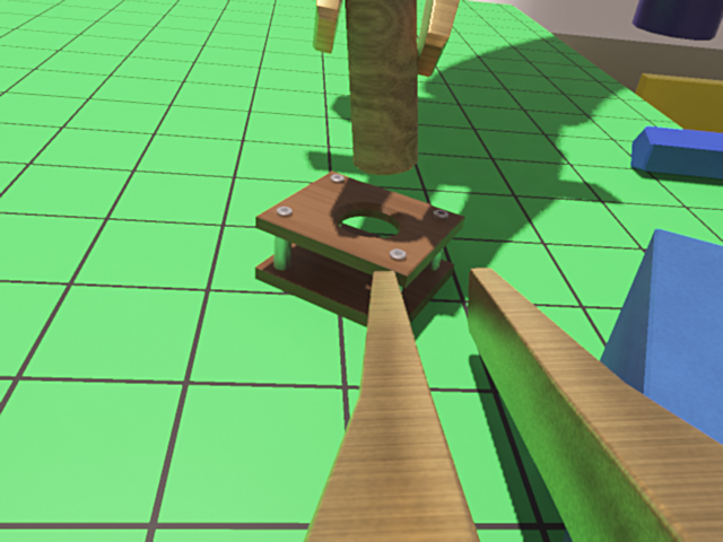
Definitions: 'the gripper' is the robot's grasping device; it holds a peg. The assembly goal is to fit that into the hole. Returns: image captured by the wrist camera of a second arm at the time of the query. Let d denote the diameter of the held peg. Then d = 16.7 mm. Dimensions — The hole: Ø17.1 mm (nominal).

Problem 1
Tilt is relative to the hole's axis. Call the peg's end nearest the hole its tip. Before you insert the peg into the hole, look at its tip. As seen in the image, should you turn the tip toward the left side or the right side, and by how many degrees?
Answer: The left side, 9 degrees
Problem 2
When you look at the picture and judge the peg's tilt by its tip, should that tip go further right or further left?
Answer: The tip should go further left.
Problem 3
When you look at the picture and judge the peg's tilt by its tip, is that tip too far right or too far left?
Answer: The tip is too far right.
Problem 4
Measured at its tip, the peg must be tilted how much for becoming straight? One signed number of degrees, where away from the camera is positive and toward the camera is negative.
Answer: +3°
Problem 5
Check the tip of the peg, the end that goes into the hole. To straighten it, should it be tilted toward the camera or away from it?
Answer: Away from it
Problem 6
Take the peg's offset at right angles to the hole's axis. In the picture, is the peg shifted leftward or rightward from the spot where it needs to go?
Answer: It's shifted rightward.
